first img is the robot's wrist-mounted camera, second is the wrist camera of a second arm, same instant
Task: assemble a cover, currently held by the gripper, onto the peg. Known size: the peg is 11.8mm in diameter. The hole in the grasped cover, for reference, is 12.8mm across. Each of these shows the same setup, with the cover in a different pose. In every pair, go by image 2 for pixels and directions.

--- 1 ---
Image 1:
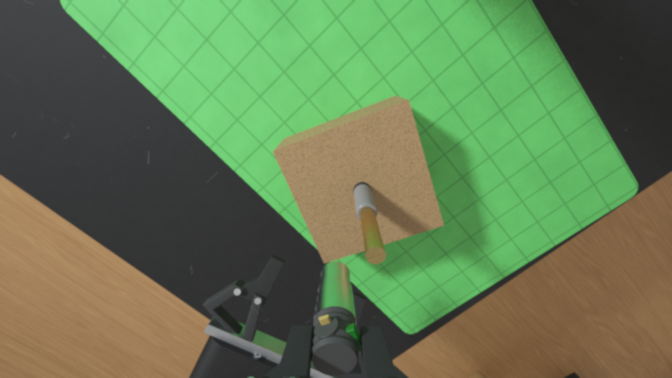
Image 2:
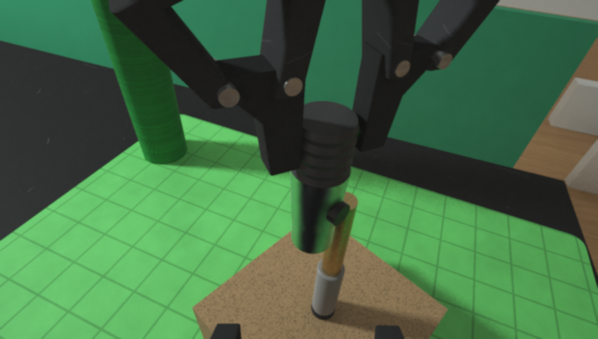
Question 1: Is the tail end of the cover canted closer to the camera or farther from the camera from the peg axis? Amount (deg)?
0 deg
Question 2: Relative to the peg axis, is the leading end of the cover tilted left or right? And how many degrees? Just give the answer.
0 deg
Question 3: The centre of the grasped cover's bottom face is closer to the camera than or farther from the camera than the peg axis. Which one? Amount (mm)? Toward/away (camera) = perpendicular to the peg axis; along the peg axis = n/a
23.8 mm closer
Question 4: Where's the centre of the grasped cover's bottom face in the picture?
(311, 236)
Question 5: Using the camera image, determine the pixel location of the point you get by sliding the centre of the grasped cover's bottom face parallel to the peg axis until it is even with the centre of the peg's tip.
(311, 236)
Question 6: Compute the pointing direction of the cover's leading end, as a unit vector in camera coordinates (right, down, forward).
[-0.07, 0.74, 0.67]

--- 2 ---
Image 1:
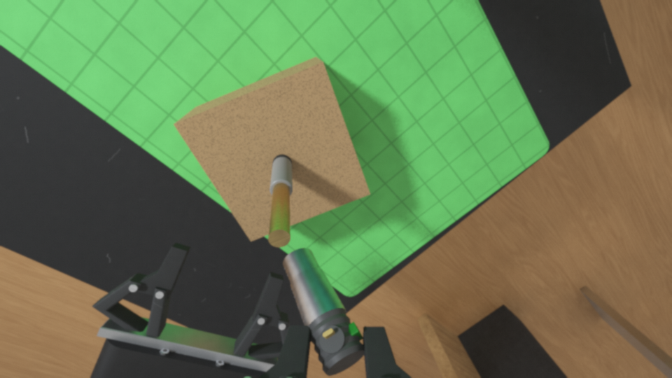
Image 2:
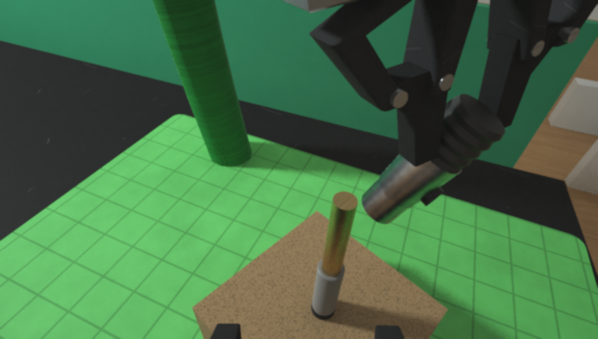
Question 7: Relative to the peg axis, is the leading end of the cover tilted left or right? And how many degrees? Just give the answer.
24 deg left
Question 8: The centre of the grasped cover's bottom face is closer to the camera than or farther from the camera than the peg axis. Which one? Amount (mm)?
2.4 mm closer
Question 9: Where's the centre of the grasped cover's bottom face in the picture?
(377, 207)
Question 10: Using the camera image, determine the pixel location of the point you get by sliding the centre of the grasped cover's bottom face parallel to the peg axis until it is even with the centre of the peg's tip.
(375, 212)
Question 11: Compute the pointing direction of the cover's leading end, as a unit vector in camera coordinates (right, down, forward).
[-0.45, 0.60, 0.66]

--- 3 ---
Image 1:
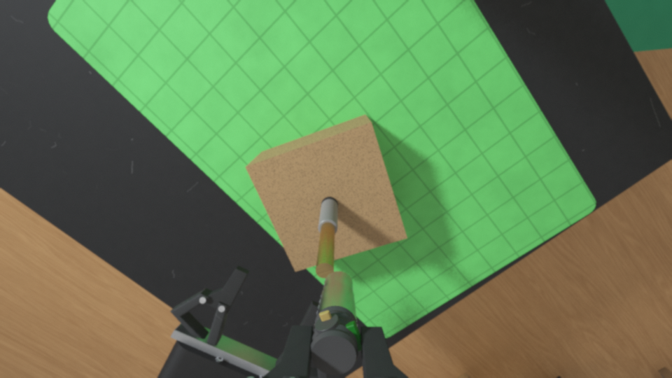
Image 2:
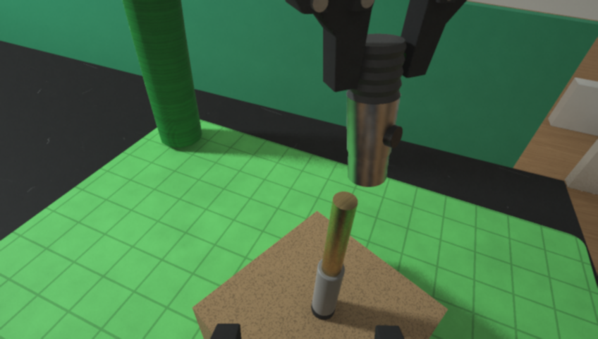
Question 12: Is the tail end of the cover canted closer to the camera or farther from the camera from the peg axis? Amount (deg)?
6 deg farther
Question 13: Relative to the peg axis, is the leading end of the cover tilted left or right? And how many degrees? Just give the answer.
8 deg right
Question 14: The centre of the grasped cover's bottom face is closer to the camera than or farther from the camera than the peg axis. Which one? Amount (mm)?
5.7 mm farther
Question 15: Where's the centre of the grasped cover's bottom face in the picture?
(366, 175)
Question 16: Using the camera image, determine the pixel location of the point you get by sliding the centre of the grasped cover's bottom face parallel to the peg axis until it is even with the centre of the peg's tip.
(361, 195)
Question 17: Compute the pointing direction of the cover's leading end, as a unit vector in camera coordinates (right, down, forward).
[0.04, 0.82, 0.57]

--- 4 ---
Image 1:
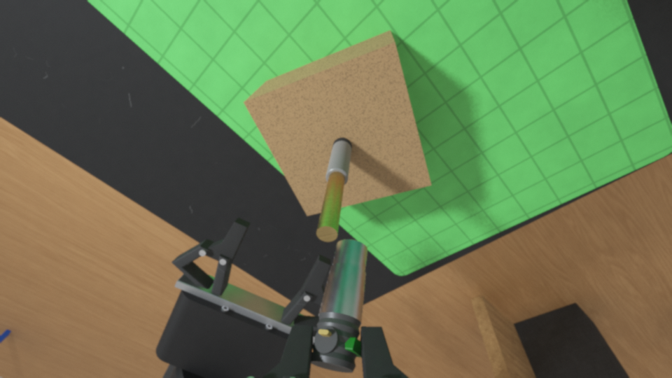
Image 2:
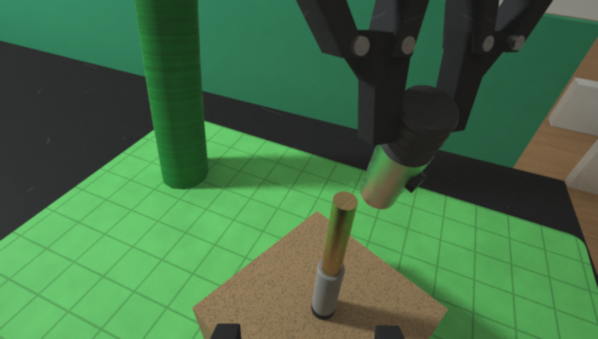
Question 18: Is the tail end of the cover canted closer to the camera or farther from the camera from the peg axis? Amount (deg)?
15 deg closer
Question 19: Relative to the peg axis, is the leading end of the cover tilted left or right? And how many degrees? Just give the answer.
7 deg left
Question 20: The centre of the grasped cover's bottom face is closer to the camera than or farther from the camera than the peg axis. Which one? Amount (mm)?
6.3 mm farther
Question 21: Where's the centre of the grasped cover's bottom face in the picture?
(378, 192)
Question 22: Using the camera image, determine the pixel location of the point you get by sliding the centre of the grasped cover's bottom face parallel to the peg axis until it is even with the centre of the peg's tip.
(376, 198)
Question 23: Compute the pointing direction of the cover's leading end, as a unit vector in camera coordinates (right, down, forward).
[-0.09, 0.52, 0.85]

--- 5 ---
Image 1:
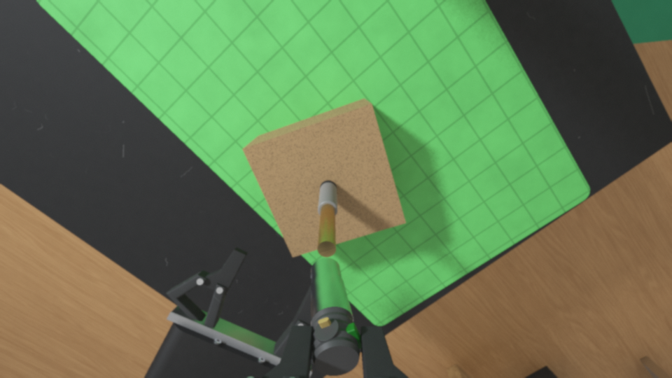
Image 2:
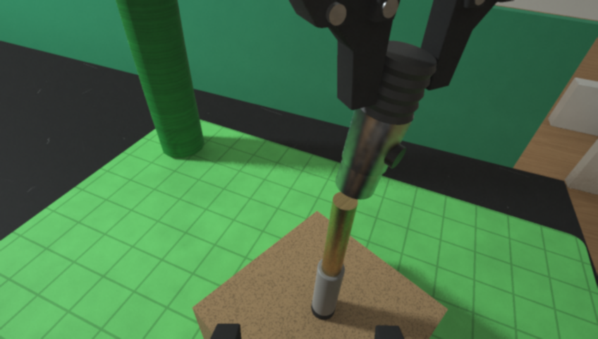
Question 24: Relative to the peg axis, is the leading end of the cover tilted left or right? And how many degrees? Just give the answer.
7 deg left
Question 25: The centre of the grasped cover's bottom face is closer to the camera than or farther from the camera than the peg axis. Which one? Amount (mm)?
3.8 mm closer
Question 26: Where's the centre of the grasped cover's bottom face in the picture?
(354, 185)
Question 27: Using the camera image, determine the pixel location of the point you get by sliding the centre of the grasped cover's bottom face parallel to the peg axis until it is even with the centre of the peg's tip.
(349, 207)
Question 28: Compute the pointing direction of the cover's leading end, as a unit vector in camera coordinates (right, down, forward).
[-0.18, 0.72, 0.66]
